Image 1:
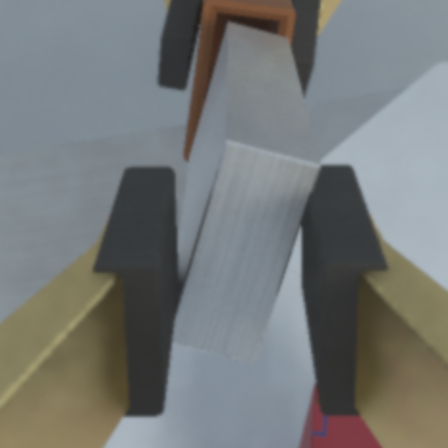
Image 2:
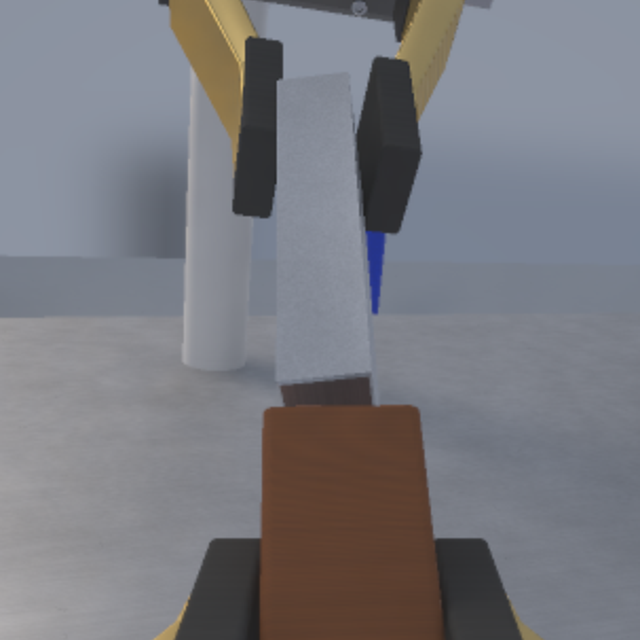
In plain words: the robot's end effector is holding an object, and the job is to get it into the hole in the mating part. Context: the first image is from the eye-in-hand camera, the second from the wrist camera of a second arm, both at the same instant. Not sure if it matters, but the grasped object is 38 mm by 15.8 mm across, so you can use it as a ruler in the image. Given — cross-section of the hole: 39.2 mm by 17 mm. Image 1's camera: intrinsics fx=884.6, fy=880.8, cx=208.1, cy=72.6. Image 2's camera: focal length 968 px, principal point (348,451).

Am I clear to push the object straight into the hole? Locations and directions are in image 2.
No. Twist the object 7.6 degrees counterclockwise, as seen from its rear end. Then slide it straight in.
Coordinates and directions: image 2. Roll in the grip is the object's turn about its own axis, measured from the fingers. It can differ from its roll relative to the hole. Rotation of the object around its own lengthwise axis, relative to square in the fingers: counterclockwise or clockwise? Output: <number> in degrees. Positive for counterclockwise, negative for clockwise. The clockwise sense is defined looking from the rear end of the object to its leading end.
-16.6
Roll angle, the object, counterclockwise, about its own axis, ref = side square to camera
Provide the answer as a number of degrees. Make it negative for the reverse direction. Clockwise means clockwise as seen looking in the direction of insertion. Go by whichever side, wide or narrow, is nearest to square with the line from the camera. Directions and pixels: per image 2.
-4.8
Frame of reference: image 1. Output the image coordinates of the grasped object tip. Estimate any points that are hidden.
(237,98)
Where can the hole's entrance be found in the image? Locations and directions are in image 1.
(237,87)
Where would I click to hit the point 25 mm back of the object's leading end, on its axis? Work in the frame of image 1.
(238,129)
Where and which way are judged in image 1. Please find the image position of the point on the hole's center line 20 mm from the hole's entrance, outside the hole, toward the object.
(238,110)
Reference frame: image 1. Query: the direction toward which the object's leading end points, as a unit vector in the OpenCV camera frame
[0.03, -0.27, 0.96]
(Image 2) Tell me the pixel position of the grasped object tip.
(336,448)
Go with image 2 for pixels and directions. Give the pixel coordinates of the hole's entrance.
(338,491)
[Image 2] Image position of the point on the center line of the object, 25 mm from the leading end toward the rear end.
(332,346)
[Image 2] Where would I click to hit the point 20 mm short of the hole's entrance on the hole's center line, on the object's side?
(334,402)
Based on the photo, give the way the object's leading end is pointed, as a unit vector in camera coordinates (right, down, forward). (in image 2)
[0.04, 0.80, -0.60]
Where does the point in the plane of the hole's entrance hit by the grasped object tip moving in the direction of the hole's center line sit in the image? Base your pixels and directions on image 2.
(338,491)
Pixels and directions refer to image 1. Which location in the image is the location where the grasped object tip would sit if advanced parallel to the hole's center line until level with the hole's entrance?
(237,87)
